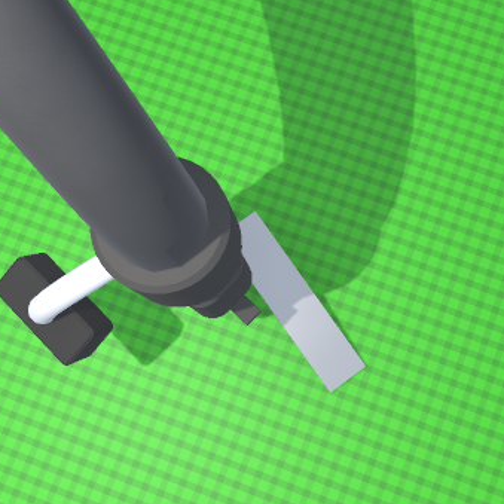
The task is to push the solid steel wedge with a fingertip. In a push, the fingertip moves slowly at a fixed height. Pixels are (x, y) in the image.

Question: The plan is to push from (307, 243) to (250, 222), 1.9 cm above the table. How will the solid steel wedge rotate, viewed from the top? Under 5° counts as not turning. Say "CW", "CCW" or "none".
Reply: CCW
